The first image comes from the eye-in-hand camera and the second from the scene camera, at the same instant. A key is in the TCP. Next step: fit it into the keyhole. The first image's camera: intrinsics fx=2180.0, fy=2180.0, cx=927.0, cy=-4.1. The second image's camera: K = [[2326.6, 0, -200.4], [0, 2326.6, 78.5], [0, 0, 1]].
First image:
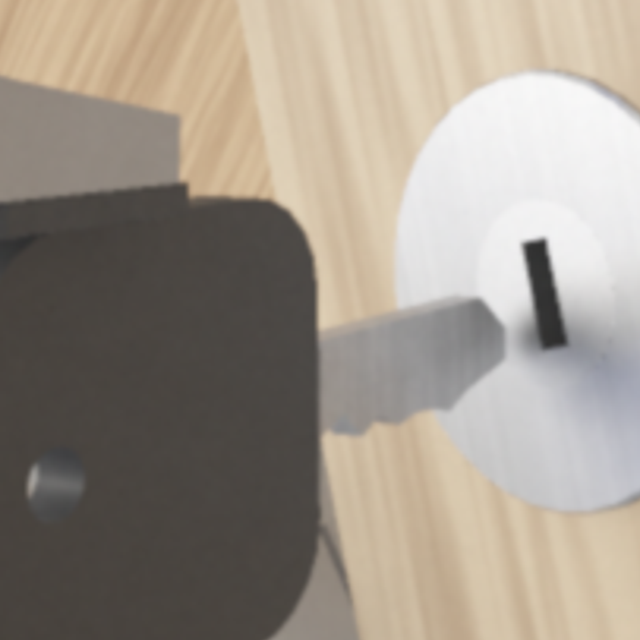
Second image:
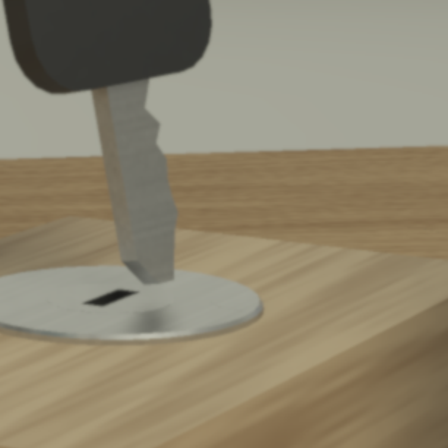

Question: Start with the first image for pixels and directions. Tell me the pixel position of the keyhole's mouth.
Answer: (544, 293)
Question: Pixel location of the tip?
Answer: (492, 342)
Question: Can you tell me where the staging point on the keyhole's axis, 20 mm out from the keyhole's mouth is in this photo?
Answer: (322, 344)
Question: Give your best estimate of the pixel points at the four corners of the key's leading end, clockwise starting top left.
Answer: (478, 325), (506, 327), (506, 359), (478, 356)
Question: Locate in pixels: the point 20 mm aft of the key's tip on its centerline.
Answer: (312, 396)
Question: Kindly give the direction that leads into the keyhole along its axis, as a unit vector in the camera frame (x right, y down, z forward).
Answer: [0.56, -0.05, 0.82]
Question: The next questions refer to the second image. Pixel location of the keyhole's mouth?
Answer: (110, 298)
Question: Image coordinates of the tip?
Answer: (158, 282)
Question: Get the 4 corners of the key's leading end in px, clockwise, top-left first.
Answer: (143, 284), (158, 280), (174, 279), (159, 283)
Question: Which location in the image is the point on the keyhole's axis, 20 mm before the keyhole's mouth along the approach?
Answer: (109, 112)
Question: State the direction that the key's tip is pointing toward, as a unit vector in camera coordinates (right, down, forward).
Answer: [0.17, 0.98, -0.01]
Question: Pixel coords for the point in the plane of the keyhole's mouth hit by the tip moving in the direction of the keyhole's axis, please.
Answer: (159, 298)
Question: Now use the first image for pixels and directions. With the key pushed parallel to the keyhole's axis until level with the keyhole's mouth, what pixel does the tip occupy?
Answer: (509, 337)
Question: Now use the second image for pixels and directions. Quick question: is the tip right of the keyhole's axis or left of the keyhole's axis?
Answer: Right
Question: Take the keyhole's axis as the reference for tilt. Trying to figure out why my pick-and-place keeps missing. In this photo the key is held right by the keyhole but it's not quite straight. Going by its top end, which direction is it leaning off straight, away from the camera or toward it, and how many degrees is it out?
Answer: Away from the camera, 7°
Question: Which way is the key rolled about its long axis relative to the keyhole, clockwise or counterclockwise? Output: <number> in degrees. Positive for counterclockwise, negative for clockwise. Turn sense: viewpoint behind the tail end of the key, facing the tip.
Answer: -14
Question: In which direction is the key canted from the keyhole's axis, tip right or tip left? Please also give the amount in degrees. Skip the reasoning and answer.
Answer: 10° right
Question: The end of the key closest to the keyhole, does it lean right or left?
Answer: It leans right.
